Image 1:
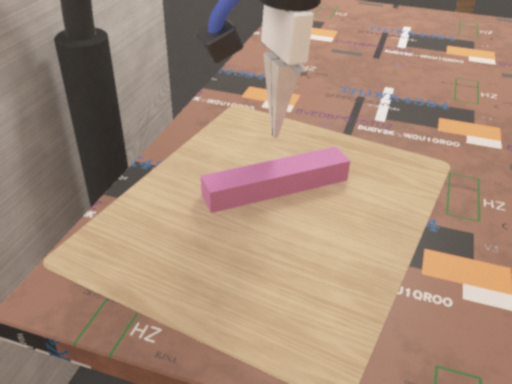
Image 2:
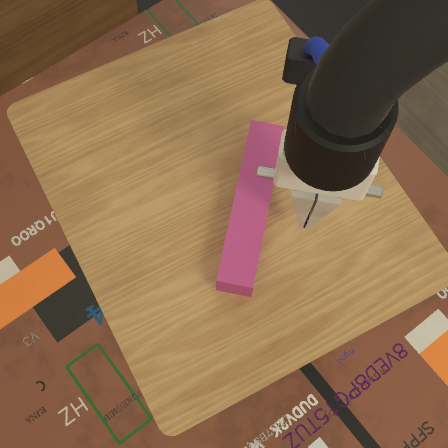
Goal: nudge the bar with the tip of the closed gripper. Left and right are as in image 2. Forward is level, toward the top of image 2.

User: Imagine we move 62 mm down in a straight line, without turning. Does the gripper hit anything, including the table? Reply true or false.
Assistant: true
